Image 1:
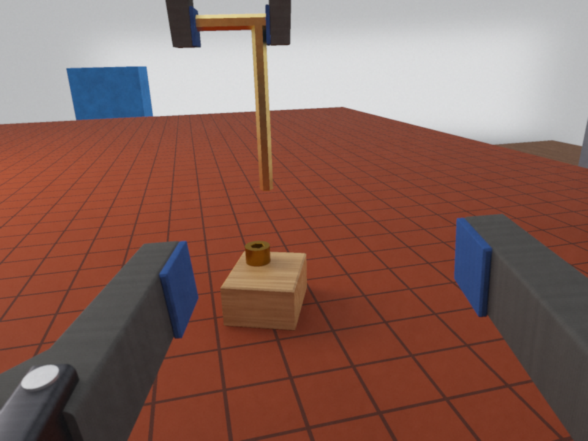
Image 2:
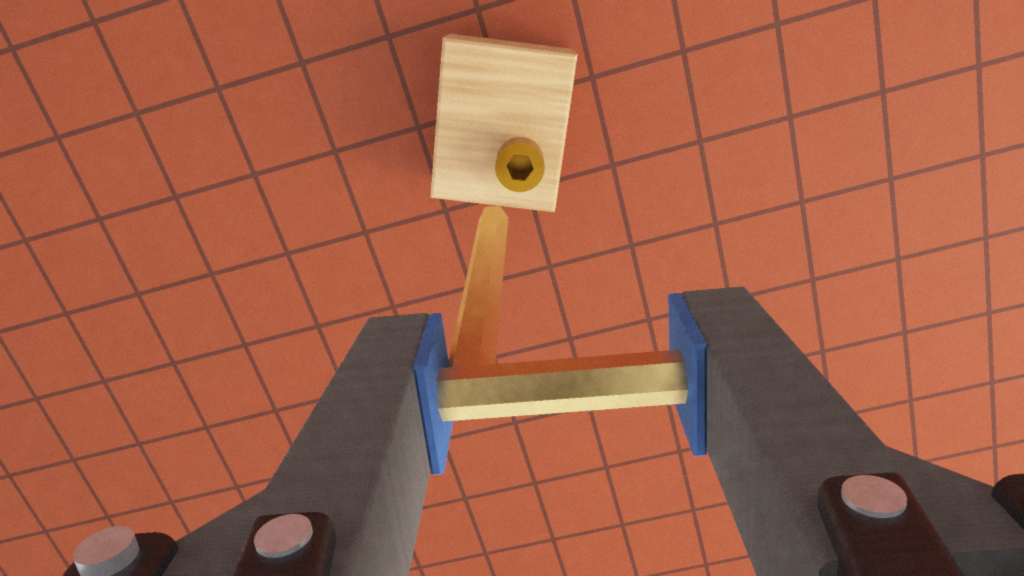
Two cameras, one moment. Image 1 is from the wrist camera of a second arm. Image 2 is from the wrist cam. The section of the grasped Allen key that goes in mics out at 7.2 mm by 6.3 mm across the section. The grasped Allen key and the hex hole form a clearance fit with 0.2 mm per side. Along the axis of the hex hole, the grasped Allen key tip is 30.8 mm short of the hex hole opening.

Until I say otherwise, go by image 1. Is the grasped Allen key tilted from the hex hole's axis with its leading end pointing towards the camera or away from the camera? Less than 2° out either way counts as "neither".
neither

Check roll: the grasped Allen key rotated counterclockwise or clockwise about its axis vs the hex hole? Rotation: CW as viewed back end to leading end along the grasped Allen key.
Counterclockwise

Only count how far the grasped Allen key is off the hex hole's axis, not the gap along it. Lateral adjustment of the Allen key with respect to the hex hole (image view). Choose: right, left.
Left

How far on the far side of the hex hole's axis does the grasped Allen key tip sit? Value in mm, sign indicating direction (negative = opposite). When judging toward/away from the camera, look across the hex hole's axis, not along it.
+4.8
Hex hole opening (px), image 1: [257, 245]
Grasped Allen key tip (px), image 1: [266, 189]
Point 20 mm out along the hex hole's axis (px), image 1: [255, 211]
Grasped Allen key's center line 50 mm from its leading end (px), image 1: [261, 94]
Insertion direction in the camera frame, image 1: [0.03, 0.94, 0.34]
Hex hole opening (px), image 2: [519, 168]
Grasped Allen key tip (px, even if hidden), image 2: [493, 218]
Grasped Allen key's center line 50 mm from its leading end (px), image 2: [481, 297]
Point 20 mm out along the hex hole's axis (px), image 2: [519, 185]
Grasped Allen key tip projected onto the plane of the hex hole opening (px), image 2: [498, 187]
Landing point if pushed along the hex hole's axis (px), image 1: [269, 241]
